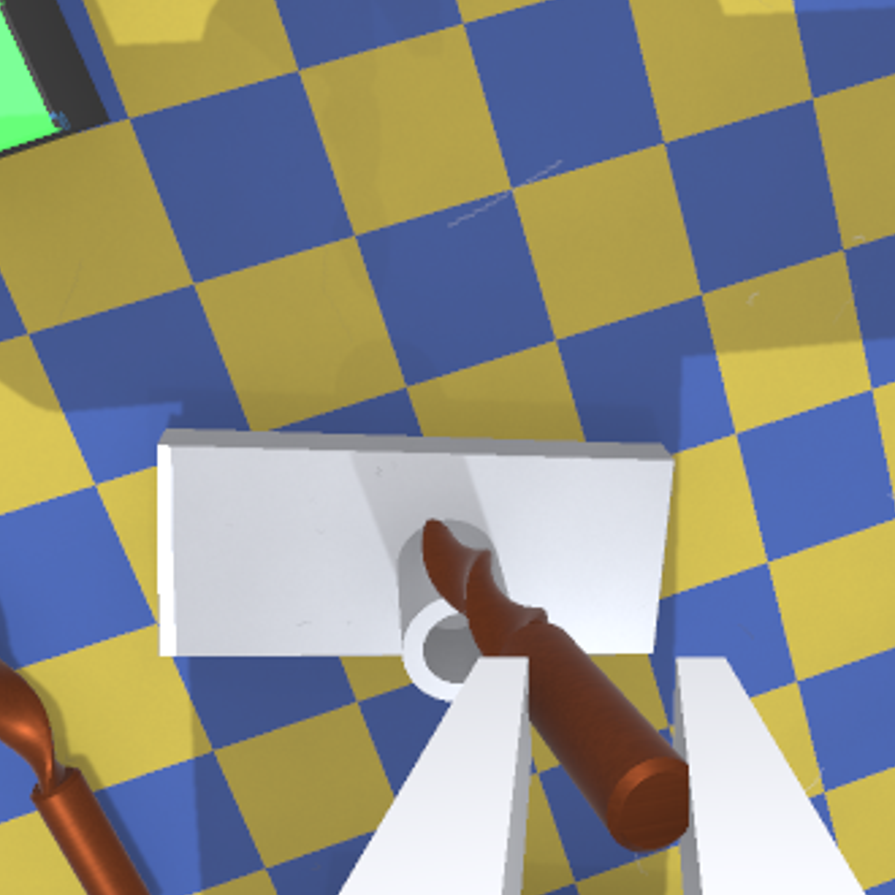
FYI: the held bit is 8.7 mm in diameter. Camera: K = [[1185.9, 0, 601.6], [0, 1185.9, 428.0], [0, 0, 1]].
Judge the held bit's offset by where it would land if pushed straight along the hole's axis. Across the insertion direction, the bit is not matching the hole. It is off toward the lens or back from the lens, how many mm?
Toward the lens, 17.4 mm.
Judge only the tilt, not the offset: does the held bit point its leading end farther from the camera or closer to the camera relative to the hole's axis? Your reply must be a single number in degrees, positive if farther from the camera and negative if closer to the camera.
2
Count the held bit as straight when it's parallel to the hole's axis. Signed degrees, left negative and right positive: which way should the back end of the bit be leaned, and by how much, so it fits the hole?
-11°
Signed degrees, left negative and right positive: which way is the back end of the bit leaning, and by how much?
+11°
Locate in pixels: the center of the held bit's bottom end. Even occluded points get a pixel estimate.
x=442, y=544
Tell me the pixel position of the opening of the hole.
x=462, y=648
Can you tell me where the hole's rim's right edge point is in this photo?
x=500, y=641
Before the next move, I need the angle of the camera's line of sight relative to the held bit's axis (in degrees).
23°
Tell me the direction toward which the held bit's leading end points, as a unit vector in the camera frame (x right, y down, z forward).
[-0.37, -0.22, 0.90]
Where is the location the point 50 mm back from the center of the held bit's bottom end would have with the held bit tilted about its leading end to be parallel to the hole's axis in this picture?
x=474, y=733
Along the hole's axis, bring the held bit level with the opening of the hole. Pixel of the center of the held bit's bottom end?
x=441, y=538
